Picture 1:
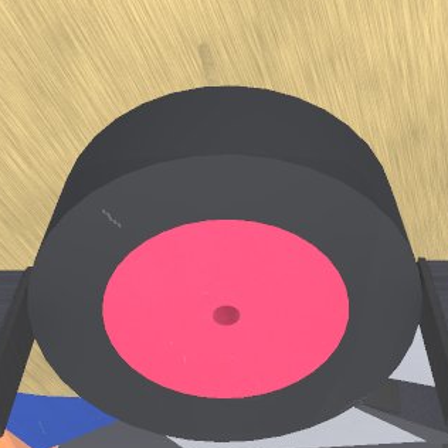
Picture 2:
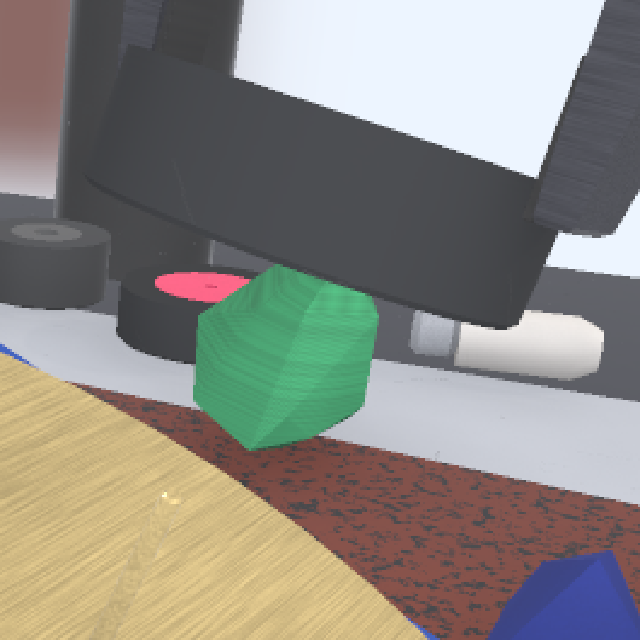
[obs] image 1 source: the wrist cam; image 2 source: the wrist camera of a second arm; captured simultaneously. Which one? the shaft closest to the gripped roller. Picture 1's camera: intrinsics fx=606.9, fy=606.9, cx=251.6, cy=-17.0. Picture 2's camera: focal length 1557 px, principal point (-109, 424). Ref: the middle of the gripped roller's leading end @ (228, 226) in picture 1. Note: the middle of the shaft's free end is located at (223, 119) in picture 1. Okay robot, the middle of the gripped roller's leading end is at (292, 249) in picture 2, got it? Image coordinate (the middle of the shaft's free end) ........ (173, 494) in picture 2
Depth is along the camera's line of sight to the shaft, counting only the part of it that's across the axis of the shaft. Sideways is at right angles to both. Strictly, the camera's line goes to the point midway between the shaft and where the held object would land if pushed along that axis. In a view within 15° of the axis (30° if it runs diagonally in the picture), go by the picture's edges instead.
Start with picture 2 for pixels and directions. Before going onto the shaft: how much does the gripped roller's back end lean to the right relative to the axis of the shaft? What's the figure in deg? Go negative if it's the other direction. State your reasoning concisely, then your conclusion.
Leading end at (292, 249)
10 mm back along its center line: (322, 174)
If it were straight, that would be at (327, 180)
The difference has a component of 6.8 px to the left
At about 8.05 px/mm, that's 6.8 / 8.05 = 0.8 mm
Its back end leans asin(0.8 / 10) = 5° that way, so its leading end points to the right
Answer: -5
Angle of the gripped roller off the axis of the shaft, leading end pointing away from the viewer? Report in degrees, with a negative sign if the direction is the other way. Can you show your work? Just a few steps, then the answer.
If it were straight, the gripped roller would be seen about 70° from end-on
It's seen about 86° from end-on
Its back end leans 86 - 70 = 16° away from the viewer, so its leading end points toward the viewer
Answer: -16
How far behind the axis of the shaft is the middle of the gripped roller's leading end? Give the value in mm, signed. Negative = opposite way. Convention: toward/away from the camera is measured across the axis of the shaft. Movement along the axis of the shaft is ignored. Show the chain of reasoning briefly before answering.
Picture 2: leading end at (292, 249), shaft at (173, 494)
Picture 1: leading end at (228, 226), shaft at (223, 119)
Let g be the gap along the axis, d the offset away from picture 2's camera, and s the offset to the right in picture 2
s ≈ -0.2 mm
In picture 2 it looks 35.0 mm out along the axis: 0.87 g + 0.49 d = 35.0
In picture 1 it looks 17.7 mm out along the axis: 0.72 g - 0.65 d - 0.27 s = 17.7
Solving: g = 34.2 mm, d = 10.7 mm
Answer: +10.7
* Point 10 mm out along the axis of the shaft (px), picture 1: (233, 151)
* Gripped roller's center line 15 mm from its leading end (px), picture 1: (226, 300)
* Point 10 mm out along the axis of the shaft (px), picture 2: (202, 435)
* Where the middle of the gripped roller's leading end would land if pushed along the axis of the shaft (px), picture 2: (188, 460)
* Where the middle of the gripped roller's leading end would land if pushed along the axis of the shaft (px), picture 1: (196, 94)
